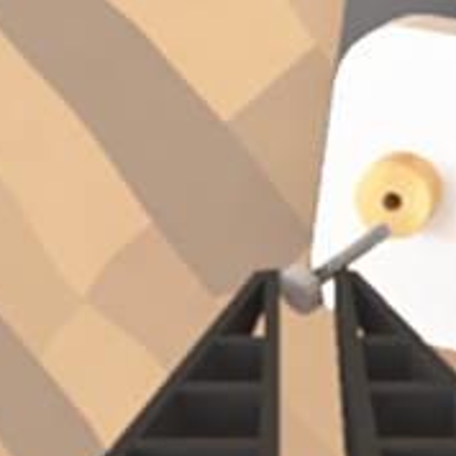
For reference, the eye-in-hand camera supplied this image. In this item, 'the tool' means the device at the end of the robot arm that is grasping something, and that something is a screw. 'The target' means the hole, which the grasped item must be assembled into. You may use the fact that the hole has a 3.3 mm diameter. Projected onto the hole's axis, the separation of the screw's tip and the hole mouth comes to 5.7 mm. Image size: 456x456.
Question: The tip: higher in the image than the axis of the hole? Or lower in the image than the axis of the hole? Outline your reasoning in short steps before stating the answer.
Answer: Tip at [385, 228], hole at [391, 201]
Gap along the axis ≈ 5.7 mm
Pushed straight in, it lands at [394, 218]
Its miss has a component of 15.8 px toward the bottom of the picture
Scale that way ≈ 6.16 px/mm
Offset = 15.8 / 6.16 = 2.6 mm
So: Lower
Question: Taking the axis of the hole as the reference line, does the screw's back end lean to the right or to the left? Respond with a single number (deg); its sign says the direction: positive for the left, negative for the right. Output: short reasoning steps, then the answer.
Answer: Tip at [385, 228]
10 mm back along its center line: [340, 261]
If it were straight, that would be at [368, 249]
The difference has a component of 30.7 px to the left
At about 6.65 px/mm, that's 30.7 / 6.65 = 4.6 mm
Its back end leans asin(4.6 / 10) = 27° that way, so its tip points to the right
So: +27
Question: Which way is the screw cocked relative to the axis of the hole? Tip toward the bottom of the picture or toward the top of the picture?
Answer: Up
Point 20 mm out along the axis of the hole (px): [356, 241]
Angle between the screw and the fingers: 49°
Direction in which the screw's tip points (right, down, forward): [0.72, -0.53, 0.46]
